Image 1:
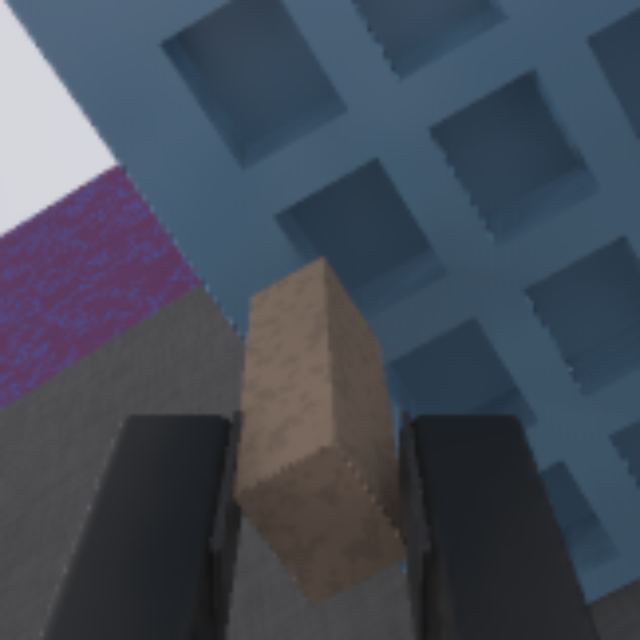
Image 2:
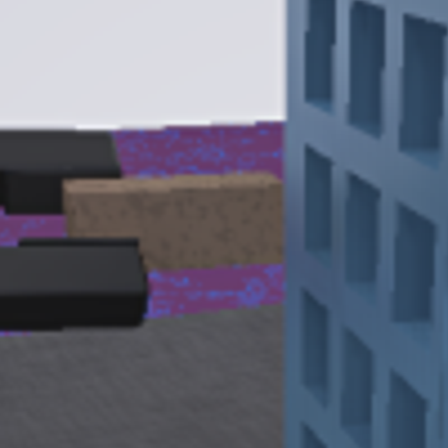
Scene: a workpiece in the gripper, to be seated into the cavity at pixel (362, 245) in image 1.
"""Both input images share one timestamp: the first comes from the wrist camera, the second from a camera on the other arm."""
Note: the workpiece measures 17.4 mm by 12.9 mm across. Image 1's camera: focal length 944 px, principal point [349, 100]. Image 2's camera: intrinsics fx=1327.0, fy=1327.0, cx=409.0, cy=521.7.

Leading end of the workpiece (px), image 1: [316, 319]
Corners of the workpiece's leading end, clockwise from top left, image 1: [251, 296], [323, 256], [379, 342], [309, 380]
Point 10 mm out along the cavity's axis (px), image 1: [366, 273]
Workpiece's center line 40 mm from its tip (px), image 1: [322, 491]
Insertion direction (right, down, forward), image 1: [-0.05, -0.27, 0.96]
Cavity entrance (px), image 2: [317, 206]
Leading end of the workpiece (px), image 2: [277, 217]
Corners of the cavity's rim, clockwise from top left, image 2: [304, 143], [332, 160], [330, 271], [303, 249]
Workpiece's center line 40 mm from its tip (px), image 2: [96, 227]
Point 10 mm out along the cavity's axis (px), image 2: [273, 208]
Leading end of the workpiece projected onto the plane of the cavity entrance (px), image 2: [301, 216]
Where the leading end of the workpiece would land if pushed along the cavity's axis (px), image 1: [315, 302]
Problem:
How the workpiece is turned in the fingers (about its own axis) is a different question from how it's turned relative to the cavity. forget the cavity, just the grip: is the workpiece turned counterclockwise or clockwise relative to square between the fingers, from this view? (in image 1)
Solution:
counterclockwise
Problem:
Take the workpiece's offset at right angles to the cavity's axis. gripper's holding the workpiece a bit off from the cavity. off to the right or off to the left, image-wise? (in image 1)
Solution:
to the left
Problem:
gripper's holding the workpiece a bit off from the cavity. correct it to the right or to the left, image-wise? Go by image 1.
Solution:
to the right
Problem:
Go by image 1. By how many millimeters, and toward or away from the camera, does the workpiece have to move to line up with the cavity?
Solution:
9.2 mm toward the camera.
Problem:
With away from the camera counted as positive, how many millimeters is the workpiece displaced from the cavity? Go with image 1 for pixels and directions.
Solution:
9.2 mm
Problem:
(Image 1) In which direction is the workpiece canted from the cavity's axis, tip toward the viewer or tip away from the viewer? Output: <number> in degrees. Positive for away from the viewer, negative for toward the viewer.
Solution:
0
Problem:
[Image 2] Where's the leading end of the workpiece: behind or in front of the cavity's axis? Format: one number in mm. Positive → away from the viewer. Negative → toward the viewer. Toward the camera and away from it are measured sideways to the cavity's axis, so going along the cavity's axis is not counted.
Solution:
+12.2
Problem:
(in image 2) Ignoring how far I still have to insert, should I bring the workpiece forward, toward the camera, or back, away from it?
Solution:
I should bring it forward.
